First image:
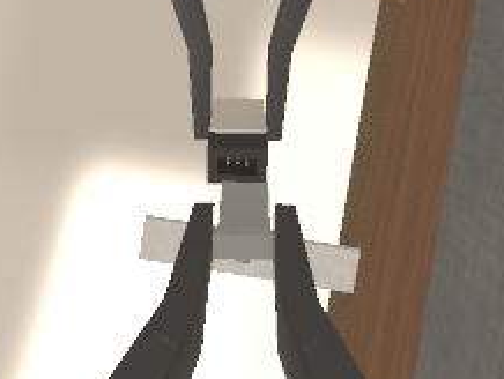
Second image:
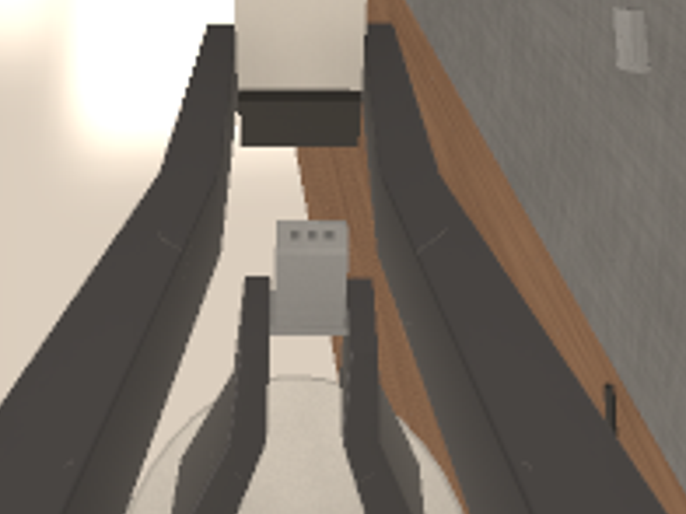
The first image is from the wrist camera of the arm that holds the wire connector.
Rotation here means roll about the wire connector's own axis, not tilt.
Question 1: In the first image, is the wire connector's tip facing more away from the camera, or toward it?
Away
